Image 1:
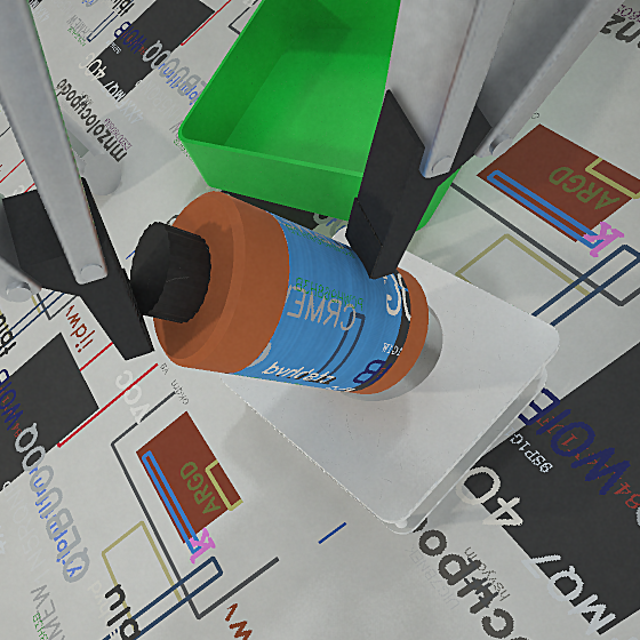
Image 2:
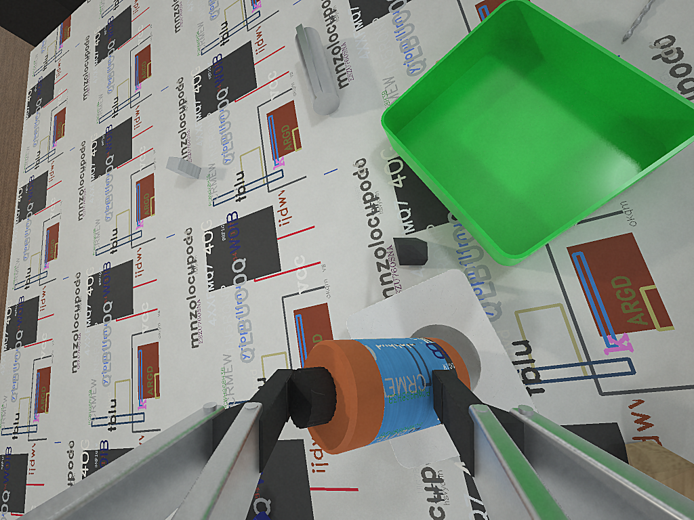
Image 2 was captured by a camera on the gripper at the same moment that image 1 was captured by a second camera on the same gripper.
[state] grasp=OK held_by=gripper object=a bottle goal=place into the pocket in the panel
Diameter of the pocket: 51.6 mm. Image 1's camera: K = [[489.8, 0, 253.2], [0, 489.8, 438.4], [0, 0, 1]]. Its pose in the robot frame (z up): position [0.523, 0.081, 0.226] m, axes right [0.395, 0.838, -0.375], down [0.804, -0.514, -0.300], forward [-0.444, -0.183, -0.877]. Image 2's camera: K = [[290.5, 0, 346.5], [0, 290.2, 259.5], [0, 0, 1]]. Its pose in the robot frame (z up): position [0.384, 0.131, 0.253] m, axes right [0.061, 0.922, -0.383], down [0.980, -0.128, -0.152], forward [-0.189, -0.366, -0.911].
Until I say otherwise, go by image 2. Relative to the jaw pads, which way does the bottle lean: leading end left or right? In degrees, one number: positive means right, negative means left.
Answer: 52
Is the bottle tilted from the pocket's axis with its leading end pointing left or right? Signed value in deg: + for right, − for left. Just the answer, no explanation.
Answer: 32
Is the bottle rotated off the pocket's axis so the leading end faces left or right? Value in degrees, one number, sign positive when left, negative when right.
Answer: -32
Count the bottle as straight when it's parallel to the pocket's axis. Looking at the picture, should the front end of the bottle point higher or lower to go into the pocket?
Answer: higher
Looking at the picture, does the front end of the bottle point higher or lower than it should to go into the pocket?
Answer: lower
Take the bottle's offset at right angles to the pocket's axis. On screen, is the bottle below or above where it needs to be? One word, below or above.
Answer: below
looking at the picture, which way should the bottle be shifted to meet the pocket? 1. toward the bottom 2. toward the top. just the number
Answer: 2
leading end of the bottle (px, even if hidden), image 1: (375, 332)
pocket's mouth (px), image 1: (377, 344)
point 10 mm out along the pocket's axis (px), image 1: (373, 332)
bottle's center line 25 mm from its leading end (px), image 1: (330, 319)
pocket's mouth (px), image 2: (439, 363)
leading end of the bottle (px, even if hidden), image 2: (436, 377)
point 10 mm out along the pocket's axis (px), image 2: (438, 365)
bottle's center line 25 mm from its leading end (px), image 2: (408, 381)
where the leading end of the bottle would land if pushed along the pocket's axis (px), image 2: (439, 371)
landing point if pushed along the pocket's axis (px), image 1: (382, 354)
